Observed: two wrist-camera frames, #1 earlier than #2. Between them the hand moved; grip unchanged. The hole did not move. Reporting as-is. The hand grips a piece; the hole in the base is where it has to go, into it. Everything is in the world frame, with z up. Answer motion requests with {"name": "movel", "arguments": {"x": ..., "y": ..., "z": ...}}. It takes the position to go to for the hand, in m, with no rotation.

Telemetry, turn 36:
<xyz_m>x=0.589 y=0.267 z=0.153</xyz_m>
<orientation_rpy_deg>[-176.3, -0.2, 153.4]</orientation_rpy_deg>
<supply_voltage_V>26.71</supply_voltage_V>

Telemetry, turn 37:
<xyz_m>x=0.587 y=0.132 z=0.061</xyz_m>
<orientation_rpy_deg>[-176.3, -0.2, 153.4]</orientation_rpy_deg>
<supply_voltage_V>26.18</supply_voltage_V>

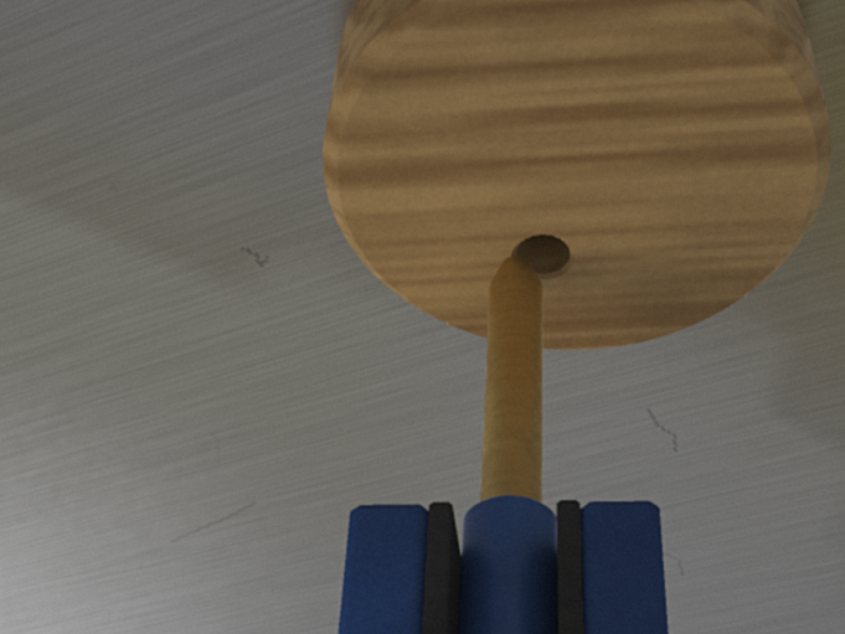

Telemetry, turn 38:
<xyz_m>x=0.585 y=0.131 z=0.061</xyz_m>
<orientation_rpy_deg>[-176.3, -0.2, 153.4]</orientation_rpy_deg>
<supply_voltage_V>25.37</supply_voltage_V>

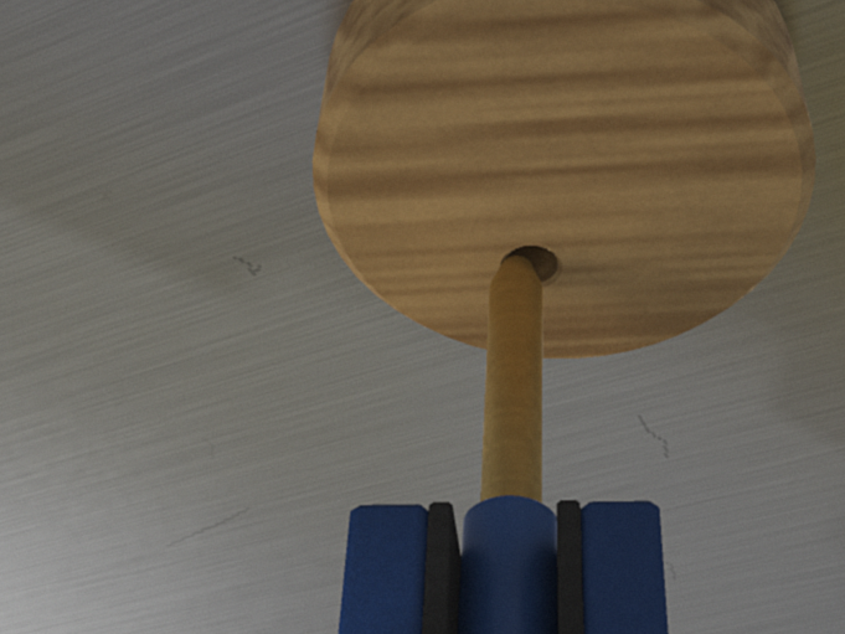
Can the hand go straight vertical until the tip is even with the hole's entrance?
{"name": "movel", "arguments": {"x": 0.585, "y": 0.131, "z": 0.061}}
